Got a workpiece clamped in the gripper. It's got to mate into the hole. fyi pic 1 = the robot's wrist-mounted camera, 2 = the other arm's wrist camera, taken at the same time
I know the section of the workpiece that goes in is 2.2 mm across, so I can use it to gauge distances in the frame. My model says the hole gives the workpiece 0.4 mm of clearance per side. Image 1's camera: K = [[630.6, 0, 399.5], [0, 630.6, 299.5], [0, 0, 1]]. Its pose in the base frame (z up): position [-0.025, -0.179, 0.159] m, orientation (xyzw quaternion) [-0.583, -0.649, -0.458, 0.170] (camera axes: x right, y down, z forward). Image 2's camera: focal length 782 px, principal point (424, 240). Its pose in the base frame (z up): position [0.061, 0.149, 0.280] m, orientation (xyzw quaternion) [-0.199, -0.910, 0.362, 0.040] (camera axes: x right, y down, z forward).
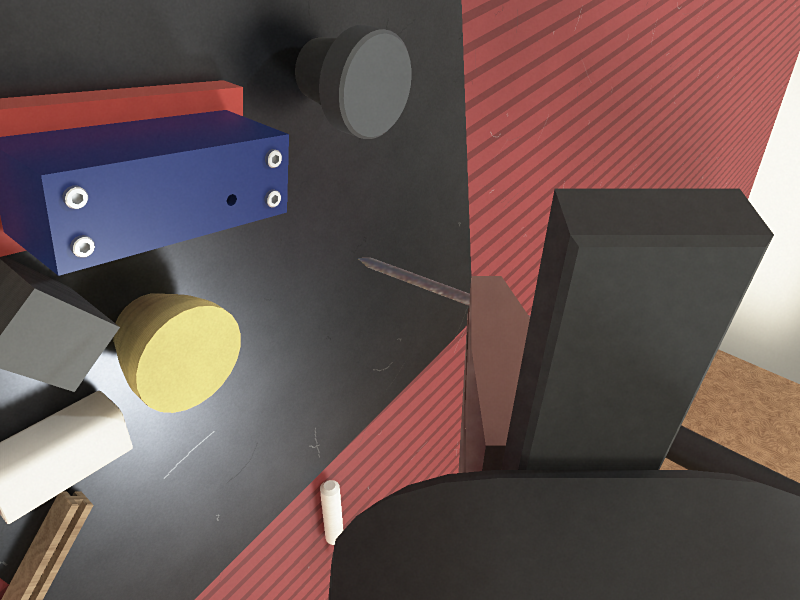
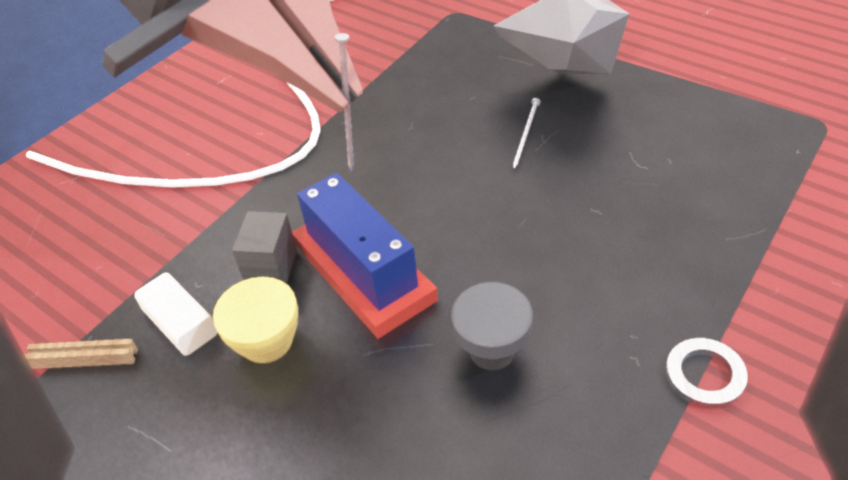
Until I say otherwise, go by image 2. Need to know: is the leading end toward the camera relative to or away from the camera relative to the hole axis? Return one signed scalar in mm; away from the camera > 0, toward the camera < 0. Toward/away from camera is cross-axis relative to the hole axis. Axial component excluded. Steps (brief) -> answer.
Image 2: leading end at (351, 171), hole at (362, 239)
Image 1: leading end at (358, 258), hole at (231, 200)
Let g be the gap along the axis, d the offset away from image 2's camera, and s the offset to the right in image 2
s ≈ 0.8 mm
In image 2 it looks 26.5 mm out along the axis: 0.69 g + 0.73 d = 26.5
In image 1 it looks 29.1 mm out along the axis: 0.66 g - 0.74 d - 0.1 s = 29.1
Solving: g = 41.2 mm, d = -2.7 mm
Final answer: -2.7
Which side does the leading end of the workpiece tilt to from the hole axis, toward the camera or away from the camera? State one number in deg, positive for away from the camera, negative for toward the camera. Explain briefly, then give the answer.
If it were straight, the workpiece would be seen about 48° from end-on
It's seen about 53° from end-on
Its back end leans 53 - 48 = 5° away from the camera, so its leading end points toward the camera
Final answer: -5
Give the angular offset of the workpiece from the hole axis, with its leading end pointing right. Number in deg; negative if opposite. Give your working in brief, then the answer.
Leading end at (351, 171)
50 mm back along its center line: (343, 55)
If it were straight, that would be at (331, 63)
The difference has a component of 13.5 px right
At about 2.92 px/mm, that's 13.5 / 2.92 = 4.6 mm
Its back end leans asin(4.6 / 50) = 5° that way, so its leading end points left
Final answer: -5
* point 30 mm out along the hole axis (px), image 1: (314, 241)
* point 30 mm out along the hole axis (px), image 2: (352, 188)
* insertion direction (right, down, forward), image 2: [0.07, 0.67, 0.73]
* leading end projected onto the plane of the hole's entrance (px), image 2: (365, 243)
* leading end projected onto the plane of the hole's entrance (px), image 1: (240, 199)
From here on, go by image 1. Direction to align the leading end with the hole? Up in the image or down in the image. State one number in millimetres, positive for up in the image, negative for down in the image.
-1.1
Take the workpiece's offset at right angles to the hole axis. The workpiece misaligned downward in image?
No
